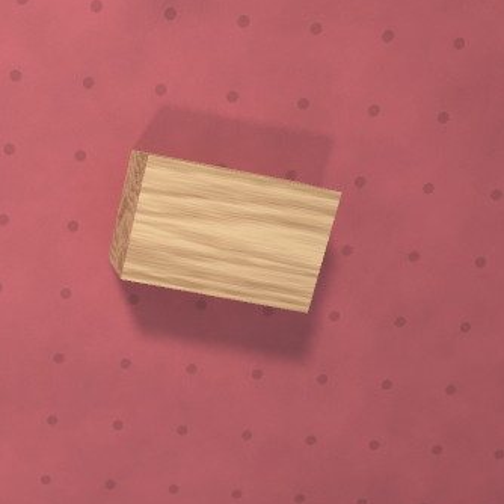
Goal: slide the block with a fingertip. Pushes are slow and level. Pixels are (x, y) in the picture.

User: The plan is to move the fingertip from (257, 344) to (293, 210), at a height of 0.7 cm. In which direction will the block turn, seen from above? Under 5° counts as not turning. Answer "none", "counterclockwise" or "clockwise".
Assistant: counterclockwise
